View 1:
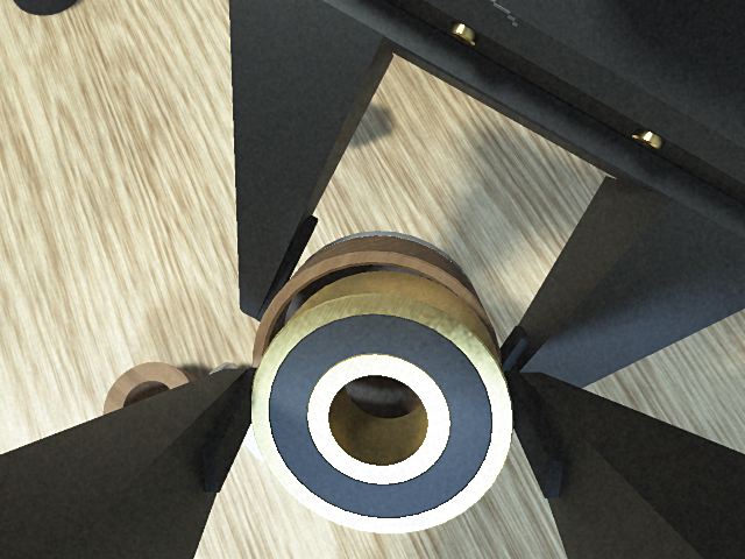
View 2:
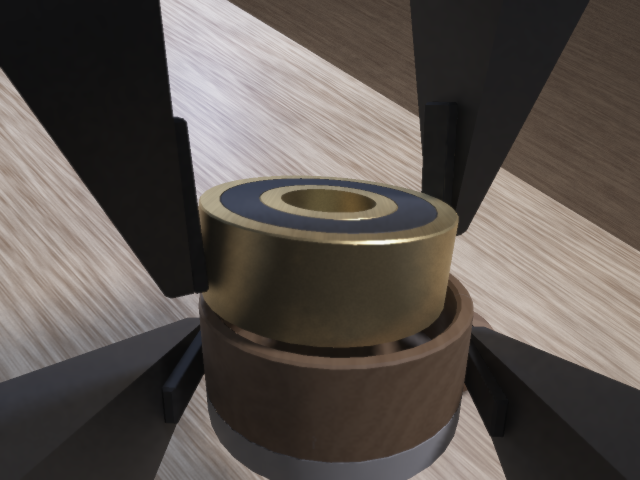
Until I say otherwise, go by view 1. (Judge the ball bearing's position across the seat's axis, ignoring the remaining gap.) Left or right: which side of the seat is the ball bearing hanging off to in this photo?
right
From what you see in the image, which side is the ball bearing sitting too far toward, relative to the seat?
The right
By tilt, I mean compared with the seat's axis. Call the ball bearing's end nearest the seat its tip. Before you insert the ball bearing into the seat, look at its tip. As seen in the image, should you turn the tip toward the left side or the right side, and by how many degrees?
The left side, 3 degrees
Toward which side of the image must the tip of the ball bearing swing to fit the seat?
Left
